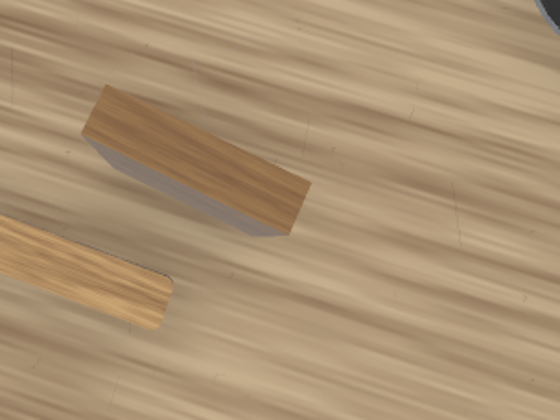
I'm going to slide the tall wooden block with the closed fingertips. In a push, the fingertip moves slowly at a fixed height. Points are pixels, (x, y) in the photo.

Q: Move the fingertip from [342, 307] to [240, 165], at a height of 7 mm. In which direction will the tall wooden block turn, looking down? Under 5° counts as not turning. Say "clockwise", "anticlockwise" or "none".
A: anticlockwise
